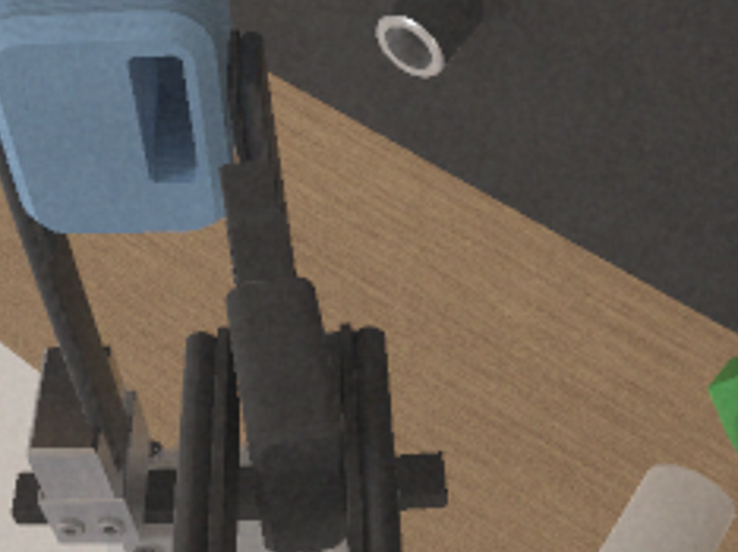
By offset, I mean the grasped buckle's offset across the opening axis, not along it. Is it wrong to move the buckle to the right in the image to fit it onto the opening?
Yes

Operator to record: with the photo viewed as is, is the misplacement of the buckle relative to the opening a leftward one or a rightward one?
Rightward

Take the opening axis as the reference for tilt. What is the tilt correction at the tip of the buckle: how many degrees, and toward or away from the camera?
3° toward the camera

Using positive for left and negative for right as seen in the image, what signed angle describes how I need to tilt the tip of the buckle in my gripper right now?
-8°

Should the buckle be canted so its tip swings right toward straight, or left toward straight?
Right

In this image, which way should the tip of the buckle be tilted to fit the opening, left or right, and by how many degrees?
Right, 8 degrees
